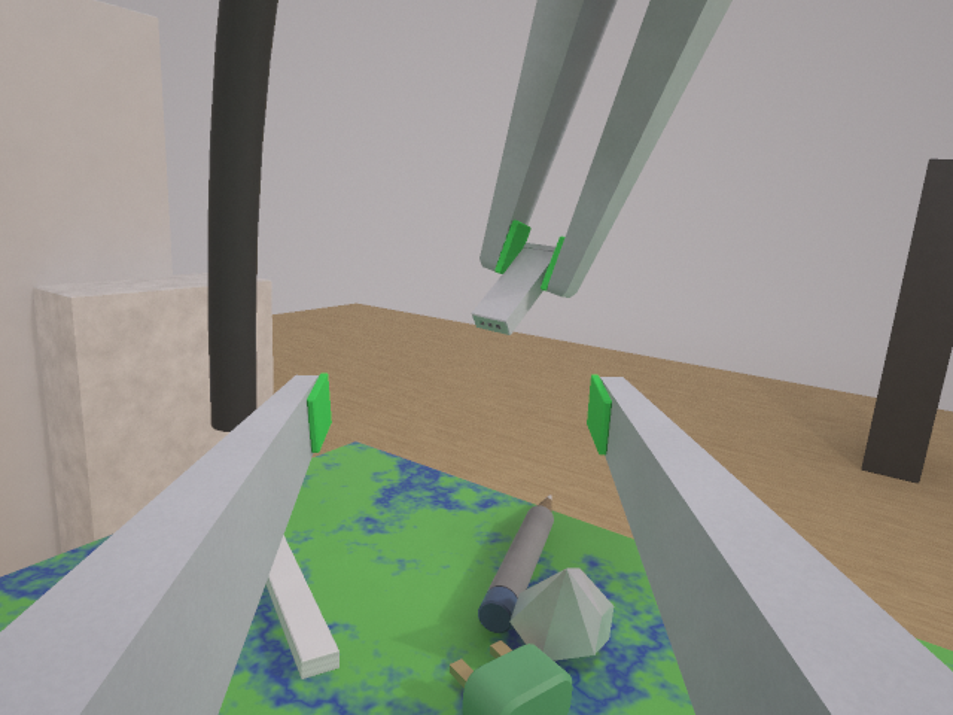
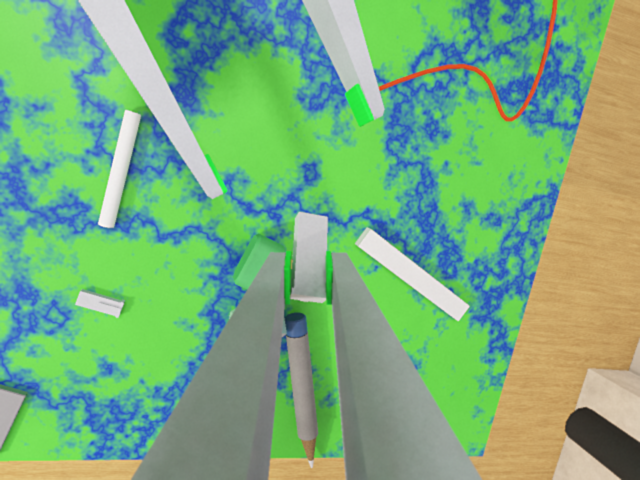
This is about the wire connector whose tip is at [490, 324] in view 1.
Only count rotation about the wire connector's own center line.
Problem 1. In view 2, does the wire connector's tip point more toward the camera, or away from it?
away

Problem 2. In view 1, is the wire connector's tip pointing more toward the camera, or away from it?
toward

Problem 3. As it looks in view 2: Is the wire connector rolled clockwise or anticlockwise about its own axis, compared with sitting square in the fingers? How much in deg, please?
17 degrees clockwise
